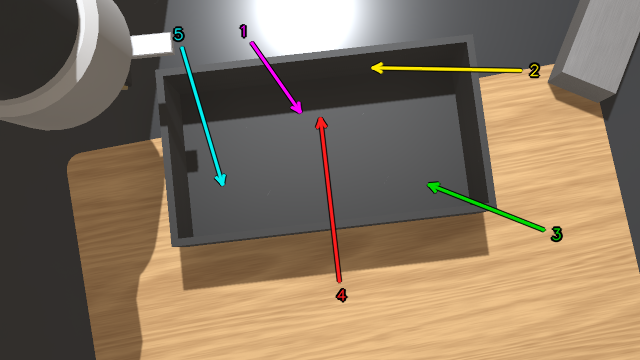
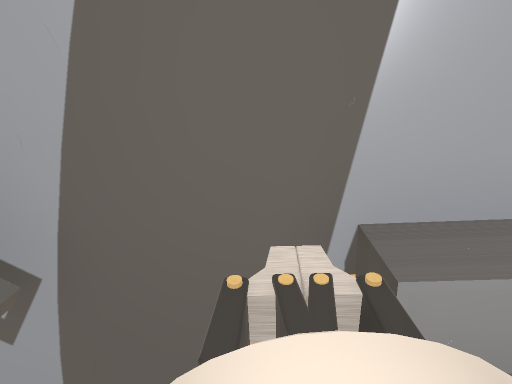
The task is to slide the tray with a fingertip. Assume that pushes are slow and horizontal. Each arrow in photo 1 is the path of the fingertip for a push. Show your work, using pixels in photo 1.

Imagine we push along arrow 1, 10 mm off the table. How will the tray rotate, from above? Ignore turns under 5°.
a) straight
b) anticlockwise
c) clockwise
Center of mass: [324, 147]
Path: [251, 43] to [300, 111]
Looking along the push, its line passes 1 mm left of the center of mass.
That leaves almost no lever to turn it.
Answer: a
